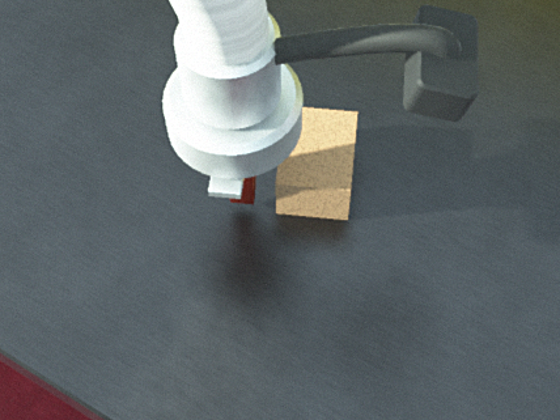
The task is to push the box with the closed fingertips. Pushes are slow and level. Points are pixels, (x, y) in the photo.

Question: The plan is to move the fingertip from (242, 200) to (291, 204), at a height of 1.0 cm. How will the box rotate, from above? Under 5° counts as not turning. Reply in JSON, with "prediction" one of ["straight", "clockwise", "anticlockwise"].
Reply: {"prediction": "anticlockwise"}

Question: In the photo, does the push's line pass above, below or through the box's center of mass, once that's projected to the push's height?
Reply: Below it
